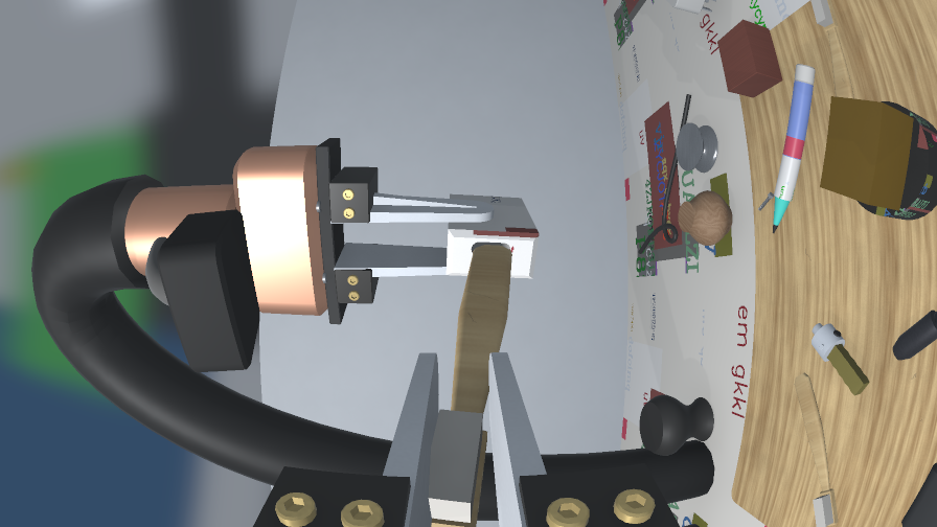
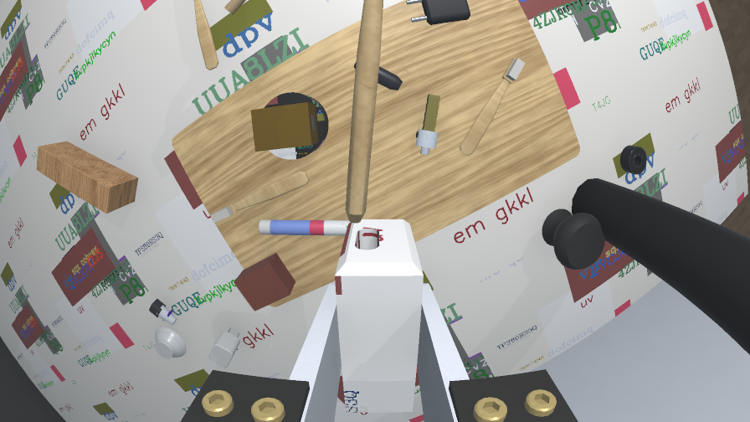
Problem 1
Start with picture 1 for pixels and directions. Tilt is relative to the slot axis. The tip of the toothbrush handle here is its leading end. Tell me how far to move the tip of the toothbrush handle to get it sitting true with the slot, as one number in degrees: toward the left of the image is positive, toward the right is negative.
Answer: 10°

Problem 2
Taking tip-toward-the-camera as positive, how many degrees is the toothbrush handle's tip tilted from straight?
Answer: 3 degrees

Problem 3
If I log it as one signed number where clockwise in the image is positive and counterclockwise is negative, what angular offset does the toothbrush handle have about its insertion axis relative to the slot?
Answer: -3°

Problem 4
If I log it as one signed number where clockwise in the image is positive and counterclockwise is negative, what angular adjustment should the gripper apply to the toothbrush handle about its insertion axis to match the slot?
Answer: 3°

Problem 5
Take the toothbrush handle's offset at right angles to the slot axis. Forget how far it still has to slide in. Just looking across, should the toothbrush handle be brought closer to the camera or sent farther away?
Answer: farther away

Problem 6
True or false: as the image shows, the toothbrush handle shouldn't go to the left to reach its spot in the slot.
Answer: False

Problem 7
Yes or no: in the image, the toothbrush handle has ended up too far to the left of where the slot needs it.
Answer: No
